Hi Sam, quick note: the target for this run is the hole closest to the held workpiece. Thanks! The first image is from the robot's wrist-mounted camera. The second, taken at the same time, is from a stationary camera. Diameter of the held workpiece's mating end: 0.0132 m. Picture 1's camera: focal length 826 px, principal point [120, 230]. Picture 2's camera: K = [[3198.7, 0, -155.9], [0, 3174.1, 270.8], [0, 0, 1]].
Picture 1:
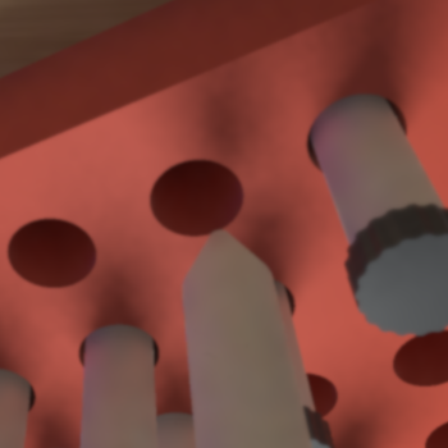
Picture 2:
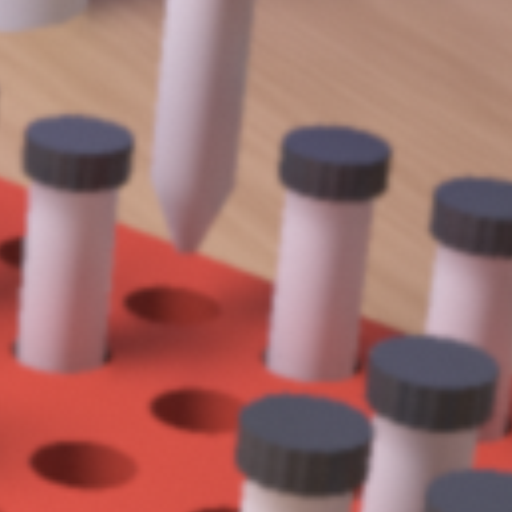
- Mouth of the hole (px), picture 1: [196, 199]
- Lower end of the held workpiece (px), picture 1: [219, 238]
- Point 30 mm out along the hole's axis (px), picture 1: [212, 324]
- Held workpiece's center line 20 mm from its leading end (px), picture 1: [234, 327]
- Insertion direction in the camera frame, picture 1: [0.00, -0.60, 0.80]
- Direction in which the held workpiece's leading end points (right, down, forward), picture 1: [0.00, -0.60, 0.80]
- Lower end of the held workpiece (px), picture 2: [186, 250]
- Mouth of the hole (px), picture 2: [171, 305]
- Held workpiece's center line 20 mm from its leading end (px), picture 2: [198, 131]
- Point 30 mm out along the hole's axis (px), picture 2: [189, 129]
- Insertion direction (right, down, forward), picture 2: [-0.05, 0.92, 0.40]
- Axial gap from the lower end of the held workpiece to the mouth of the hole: 10.7 mm
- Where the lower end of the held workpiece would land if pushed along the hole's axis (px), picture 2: [179, 312]
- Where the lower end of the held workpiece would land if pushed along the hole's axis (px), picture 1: [213, 199]
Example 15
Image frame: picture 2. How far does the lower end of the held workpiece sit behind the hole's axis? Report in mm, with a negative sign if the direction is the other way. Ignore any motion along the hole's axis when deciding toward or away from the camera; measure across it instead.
-2.5
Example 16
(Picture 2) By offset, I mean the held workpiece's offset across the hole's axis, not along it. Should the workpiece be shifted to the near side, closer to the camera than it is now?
No
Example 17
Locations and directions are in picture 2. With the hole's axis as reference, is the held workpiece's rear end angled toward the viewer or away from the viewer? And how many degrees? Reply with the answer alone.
0°
